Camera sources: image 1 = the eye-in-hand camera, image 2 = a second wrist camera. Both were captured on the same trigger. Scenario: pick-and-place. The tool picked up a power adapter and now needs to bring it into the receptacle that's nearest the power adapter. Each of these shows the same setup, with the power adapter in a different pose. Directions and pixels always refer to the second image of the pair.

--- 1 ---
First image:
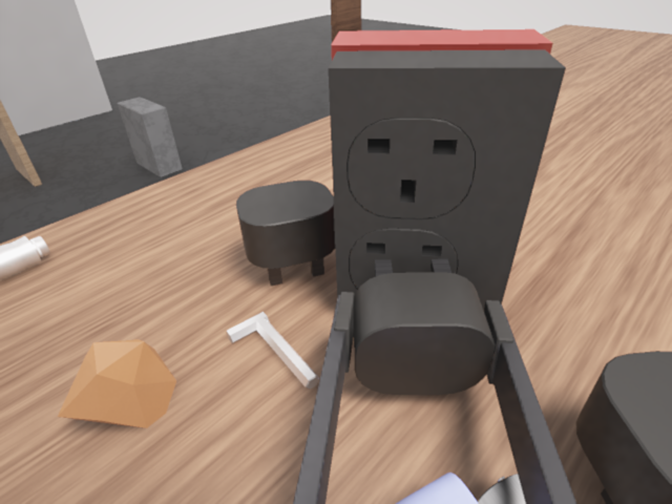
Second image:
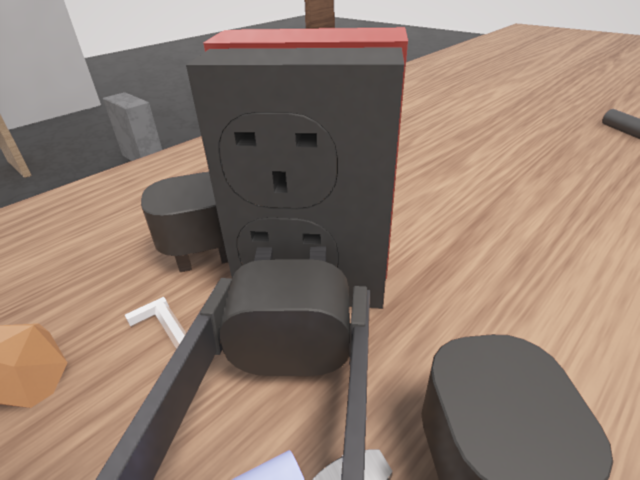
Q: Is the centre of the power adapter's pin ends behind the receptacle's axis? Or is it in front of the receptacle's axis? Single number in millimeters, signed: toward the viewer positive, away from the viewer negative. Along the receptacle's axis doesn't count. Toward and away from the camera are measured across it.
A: -2.6
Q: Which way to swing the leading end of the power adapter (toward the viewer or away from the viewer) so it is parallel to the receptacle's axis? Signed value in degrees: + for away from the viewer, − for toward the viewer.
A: 0
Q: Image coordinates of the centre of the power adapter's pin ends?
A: (293, 267)
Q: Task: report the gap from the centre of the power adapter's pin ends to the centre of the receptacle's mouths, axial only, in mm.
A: 3.2 mm

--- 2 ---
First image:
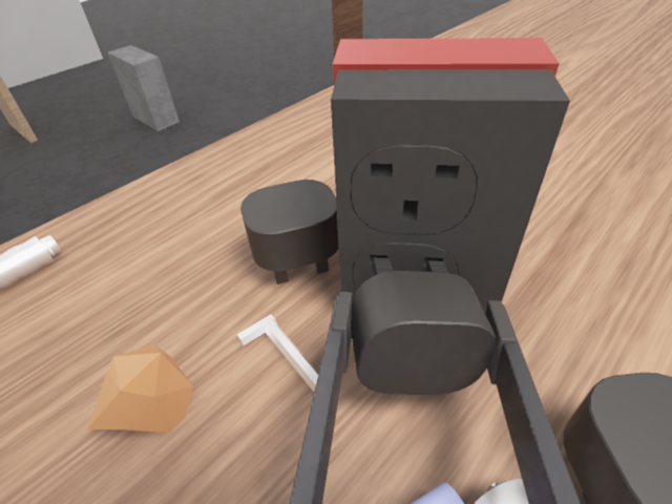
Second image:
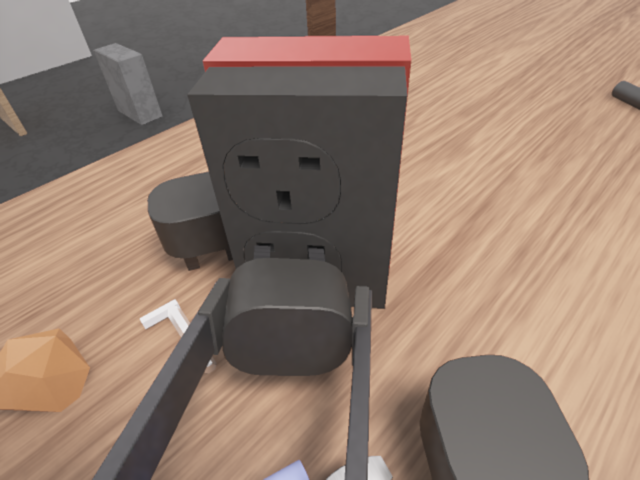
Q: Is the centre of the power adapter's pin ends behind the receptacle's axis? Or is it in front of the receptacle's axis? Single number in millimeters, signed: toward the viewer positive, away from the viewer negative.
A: +3.4
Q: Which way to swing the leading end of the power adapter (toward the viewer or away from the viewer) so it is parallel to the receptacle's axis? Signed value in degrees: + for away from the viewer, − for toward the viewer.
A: -9
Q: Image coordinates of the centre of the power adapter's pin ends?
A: (287, 267)
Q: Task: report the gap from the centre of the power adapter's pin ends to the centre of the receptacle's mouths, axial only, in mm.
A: 5.8 mm

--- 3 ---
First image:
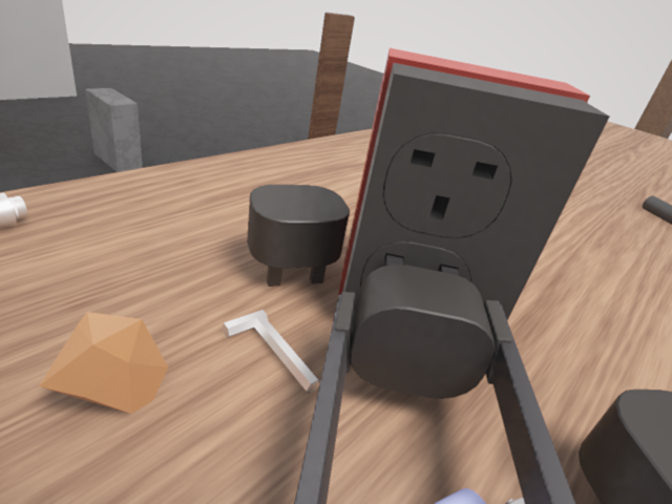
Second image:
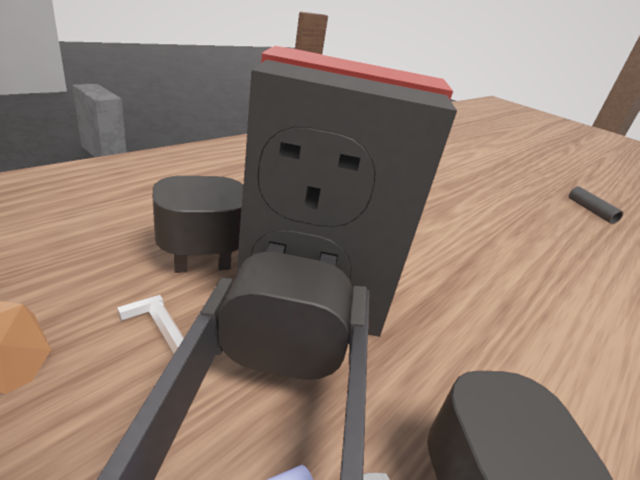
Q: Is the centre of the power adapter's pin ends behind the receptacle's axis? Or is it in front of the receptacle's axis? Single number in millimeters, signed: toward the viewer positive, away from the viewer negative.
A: +0.3
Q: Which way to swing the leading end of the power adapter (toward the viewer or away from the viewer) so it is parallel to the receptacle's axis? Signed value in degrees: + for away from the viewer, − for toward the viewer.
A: 0
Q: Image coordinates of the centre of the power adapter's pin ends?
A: (299, 271)
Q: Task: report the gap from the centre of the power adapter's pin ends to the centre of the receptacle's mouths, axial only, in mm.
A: 0.5 mm
